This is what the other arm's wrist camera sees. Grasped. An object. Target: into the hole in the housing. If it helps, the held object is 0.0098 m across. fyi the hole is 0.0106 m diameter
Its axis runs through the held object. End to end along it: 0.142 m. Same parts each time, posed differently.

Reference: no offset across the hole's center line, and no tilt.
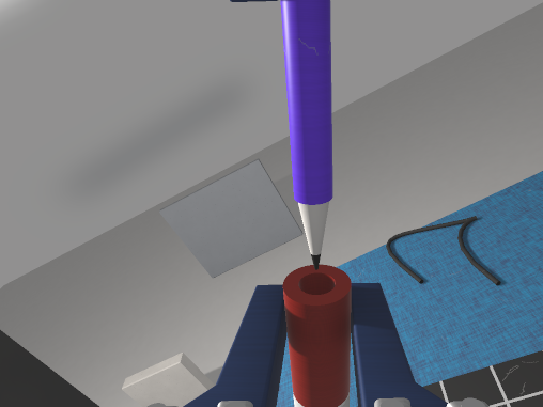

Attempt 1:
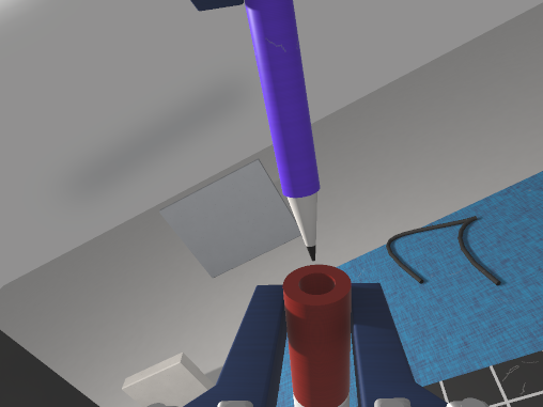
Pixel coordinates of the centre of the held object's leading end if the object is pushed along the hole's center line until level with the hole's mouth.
(314, 275)

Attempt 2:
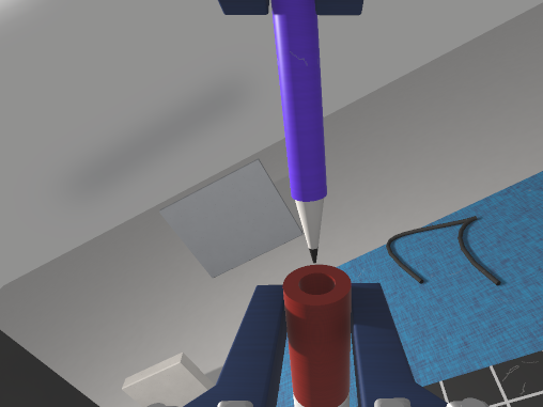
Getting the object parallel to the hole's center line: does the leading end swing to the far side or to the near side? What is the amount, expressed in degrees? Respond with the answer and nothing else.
1.0° to the far side
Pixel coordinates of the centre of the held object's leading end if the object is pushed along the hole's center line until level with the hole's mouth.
(314, 267)

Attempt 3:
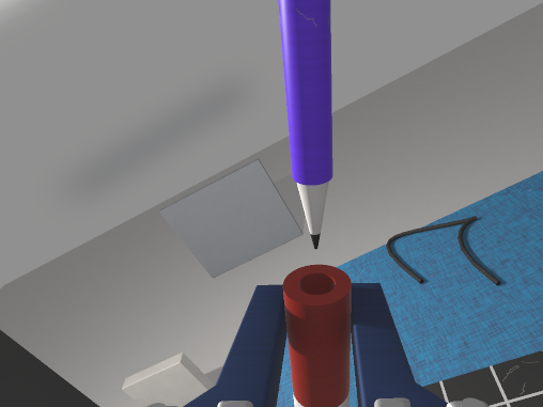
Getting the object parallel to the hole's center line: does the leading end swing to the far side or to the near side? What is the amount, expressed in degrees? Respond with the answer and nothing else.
5.7° to the near side
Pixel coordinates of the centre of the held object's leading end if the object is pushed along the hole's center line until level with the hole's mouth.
(317, 280)

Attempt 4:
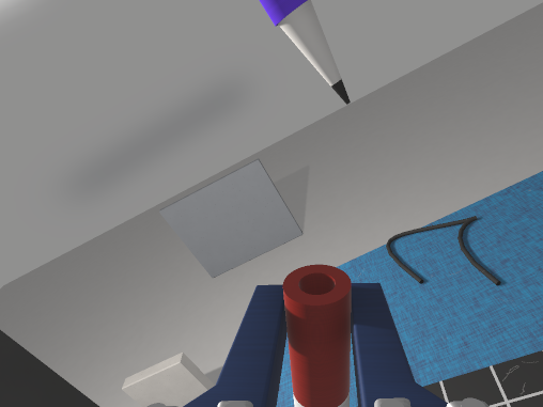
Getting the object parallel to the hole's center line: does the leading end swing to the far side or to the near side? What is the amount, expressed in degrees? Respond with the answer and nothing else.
2.2° to the far side
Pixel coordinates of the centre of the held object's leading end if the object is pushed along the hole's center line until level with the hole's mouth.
(347, 272)
